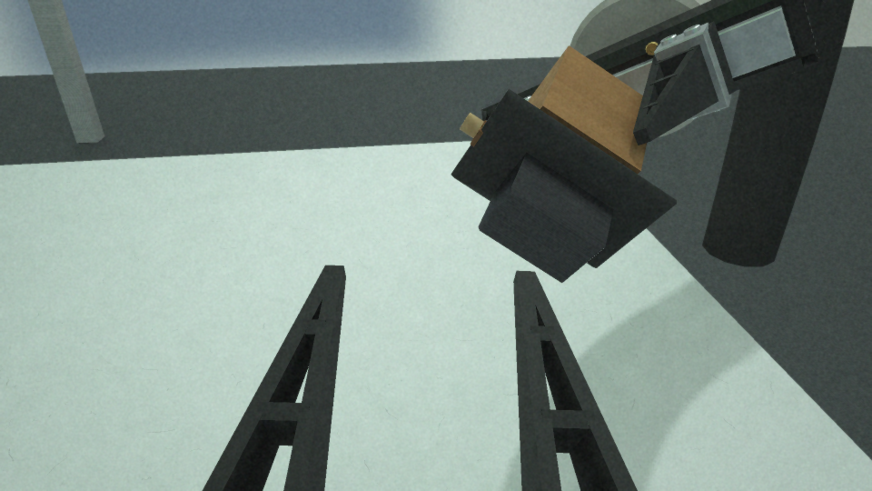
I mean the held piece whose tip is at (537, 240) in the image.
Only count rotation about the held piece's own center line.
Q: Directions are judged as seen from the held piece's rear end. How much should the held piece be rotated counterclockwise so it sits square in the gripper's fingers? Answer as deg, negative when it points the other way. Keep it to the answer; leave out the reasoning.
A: 29
